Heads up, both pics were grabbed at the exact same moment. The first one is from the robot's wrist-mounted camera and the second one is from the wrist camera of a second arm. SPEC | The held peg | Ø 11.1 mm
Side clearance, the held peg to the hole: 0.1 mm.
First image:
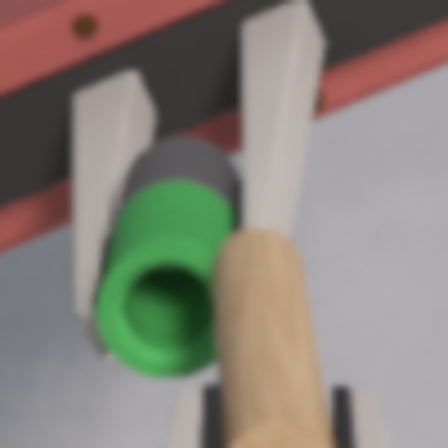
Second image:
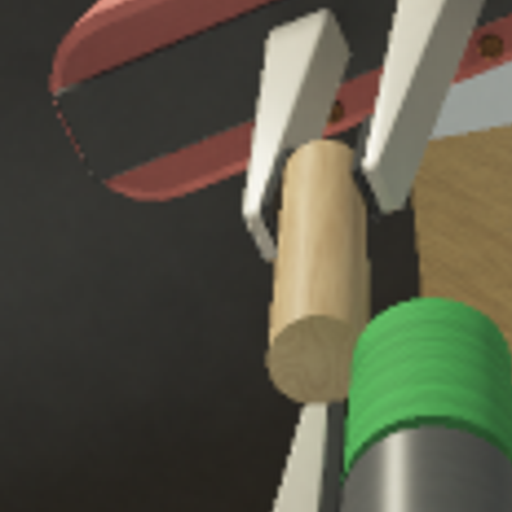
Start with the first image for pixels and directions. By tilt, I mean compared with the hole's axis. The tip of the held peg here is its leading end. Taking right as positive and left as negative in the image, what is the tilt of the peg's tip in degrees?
-3°
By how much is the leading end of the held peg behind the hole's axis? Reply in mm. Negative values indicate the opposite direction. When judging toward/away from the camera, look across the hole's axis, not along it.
-6.4
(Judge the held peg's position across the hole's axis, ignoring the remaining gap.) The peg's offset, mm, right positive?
10.7 mm
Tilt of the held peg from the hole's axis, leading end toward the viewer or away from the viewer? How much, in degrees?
0°
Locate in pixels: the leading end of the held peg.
(257, 270)
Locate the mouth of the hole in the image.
(168, 312)
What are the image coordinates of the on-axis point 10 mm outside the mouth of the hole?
(163, 349)
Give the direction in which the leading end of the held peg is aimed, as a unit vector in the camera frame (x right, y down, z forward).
[-0.05, -0.15, 0.99]
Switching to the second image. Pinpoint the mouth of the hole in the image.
(432, 369)
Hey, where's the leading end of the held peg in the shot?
(318, 360)
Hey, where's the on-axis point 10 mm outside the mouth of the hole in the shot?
(432, 322)
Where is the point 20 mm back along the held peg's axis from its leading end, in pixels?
(321, 273)
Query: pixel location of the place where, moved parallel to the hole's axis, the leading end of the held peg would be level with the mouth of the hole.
(318, 362)
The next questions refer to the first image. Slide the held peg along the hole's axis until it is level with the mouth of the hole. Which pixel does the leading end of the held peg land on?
(257, 268)
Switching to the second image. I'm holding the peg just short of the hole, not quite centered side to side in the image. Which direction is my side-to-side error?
Leftward.
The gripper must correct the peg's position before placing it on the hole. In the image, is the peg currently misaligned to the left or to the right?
To the left
